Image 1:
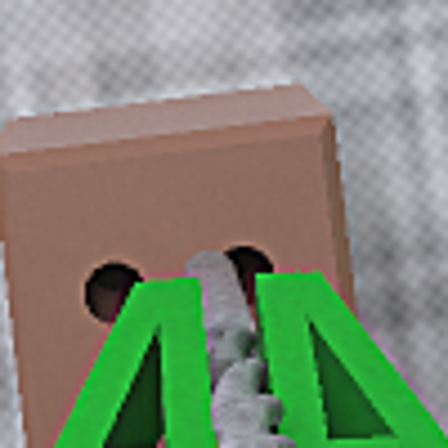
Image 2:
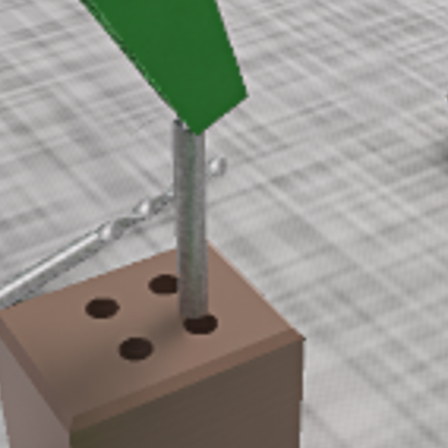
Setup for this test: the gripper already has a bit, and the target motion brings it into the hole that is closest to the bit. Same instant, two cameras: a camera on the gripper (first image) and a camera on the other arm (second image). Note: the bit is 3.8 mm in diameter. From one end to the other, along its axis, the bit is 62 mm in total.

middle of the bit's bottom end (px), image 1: [208, 275]
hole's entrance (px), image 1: [243, 277]
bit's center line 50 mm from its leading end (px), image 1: [250, 424]
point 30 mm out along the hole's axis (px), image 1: [272, 354]
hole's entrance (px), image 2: [200, 323]
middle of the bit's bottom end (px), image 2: [193, 311]
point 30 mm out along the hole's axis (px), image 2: [195, 116]
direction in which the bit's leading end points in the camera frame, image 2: [-0.01, 0.75, 0.67]
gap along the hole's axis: 0.2 mm
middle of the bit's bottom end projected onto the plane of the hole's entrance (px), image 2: [193, 312]
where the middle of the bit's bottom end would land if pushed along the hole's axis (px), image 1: [208, 275]
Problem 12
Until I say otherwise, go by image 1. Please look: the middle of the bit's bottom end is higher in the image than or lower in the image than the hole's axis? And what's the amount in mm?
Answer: higher, 0.1 mm
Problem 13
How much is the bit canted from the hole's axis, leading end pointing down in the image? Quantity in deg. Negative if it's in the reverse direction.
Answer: 0
